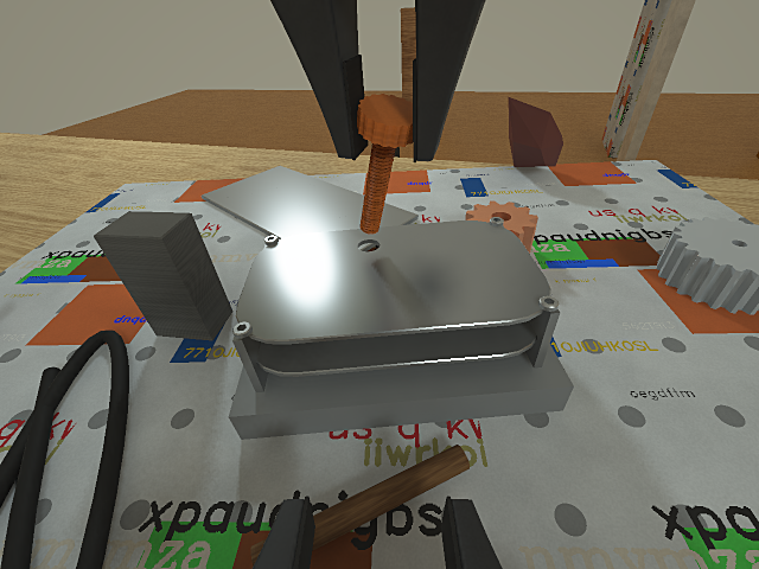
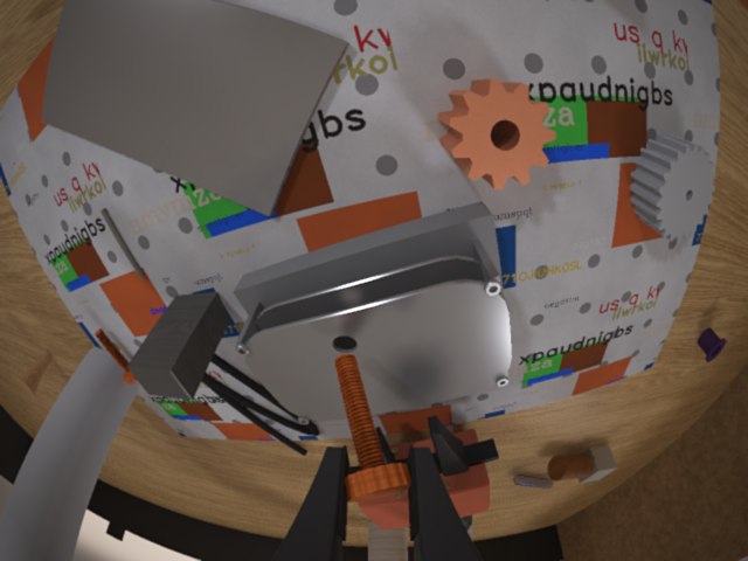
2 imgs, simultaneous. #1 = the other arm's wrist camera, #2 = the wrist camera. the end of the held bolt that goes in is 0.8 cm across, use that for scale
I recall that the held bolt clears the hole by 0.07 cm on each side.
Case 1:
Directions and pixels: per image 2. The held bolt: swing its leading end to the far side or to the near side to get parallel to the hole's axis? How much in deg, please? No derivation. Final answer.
Far side, 7°
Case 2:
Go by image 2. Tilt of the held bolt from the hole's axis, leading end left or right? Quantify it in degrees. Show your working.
Leading end at (345, 359)
30 mm back along its center line: (365, 438)
If it were straight, that would be at (337, 434)
The difference has a component of 28.5 px right
At about 3.37 px/mm, that's 28.5 / 3.37 = 8.5 mm
Its back end leans asin(8.5 / 30) = 16° that way, so its leading end points left
Answer: Left, 16°
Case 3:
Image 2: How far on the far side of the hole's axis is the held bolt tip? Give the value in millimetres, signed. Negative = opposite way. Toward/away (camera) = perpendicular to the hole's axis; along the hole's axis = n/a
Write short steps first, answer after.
Image 2: leading end at (345, 359), hole at (344, 344)
Image 1: leading end at (369, 227), hole at (368, 245)
Let g be the gap along the axis, d the offset away from image 2's camera, and s the offset to the right in image 2
s ≈ 0.7 mm
In image 2 it looks 5.3 mm out along the axis: 0.72 g + 0.69 d = 5.3
In image 1 it looks 6.9 mm out along the axis: 0.85 g - 0.47 d - 0.25 s = 6.9
Solving: g = 8.0 mm, d = -0.6 mm
Answer: -0.6
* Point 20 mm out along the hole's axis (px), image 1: (364, 200)
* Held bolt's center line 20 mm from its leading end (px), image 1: (376, 186)
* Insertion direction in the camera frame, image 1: [0.06, 0.78, 0.63]
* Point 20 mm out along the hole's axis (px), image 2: (340, 387)
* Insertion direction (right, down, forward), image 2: [0.00, -0.56, 0.83]
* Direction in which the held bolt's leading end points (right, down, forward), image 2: [-0.26, -0.67, 0.69]
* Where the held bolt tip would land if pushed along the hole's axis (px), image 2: (347, 343)
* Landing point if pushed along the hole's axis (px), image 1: (371, 244)
